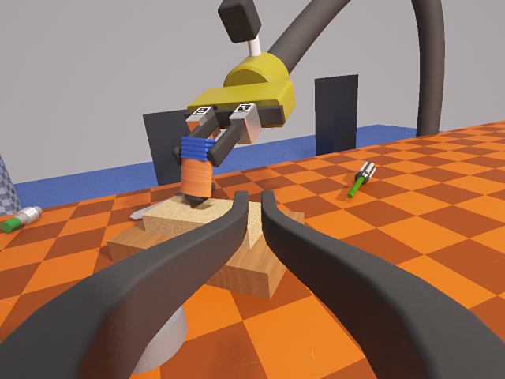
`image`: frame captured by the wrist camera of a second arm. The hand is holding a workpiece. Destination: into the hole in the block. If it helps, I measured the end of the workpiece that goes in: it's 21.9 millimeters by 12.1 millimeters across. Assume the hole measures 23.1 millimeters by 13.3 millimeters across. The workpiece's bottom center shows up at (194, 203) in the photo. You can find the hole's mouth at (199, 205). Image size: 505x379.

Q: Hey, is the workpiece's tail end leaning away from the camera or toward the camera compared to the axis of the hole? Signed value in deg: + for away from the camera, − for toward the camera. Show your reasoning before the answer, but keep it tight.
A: If it were straight, the workpiece would be seen about 69° from end-on
It's seen about 76° from end-on
Its tail end leans 76 - 69 = 7° away from the camera, so its bottom points toward the camera
=> 7
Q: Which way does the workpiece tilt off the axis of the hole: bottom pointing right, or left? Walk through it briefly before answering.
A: Bottom at (194, 203)
50 mm back along its center line: (198, 148)
If it were straight, that would be at (185, 150)
The difference has a component of 13.0 px right
At about 1.17 px/mm, that's 13.0 / 1.17 = 11.1 mm
Its tail end leans asin(11.1 / 50) = 13° that way, so its bottom points left
=> left
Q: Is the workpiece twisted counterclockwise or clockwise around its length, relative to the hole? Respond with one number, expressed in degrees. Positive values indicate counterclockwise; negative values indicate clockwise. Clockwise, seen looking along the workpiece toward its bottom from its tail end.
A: -1
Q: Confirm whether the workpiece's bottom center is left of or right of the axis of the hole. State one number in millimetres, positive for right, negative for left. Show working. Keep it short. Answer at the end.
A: Bottom at (194, 203), hole at (199, 205)
Gap along the axis ≈ 1.6 mm
Pushed straight in, it lands at (195, 205)
Its miss has a component of 4.4 px left
Scale that way ≈ 1.12 px/mm
Offset = 4.4 / 1.12 = 3.9 mm
=> -3.9
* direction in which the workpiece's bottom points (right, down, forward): [-0.09, 0.98, 0.17]
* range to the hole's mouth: 25.6 cm
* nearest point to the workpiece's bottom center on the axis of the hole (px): (199, 204)
